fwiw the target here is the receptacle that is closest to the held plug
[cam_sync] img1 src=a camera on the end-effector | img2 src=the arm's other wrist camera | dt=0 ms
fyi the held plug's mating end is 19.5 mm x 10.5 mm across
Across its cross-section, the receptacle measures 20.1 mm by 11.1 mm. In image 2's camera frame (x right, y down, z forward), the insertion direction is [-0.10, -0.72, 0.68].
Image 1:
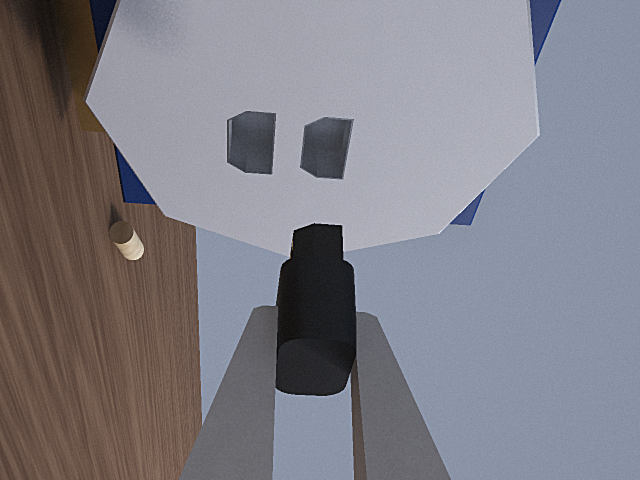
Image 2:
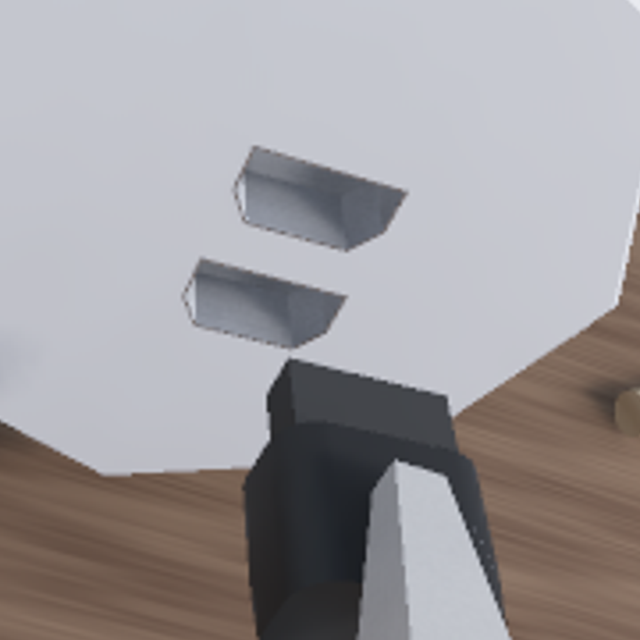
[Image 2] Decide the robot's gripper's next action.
Shift the held plug 1.5 mm left and 3.7 mm closer to the camera. Then slide it straight in.
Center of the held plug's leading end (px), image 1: (313, 249)
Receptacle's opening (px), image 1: (325, 149)
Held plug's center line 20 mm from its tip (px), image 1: (313, 323)
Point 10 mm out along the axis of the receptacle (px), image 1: (325, 176)
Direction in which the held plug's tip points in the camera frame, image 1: [-0.01, -0.78, 0.63]
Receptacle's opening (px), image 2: (314, 204)
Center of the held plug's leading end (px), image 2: (349, 405)
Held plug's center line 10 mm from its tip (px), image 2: (359, 474)
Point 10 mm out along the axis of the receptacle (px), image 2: (319, 256)
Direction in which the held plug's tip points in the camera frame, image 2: [-0.12, -0.72, 0.68]
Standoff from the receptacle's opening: 31.3 mm
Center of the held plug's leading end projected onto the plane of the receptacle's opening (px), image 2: (328, 225)
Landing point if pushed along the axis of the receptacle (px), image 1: (314, 157)
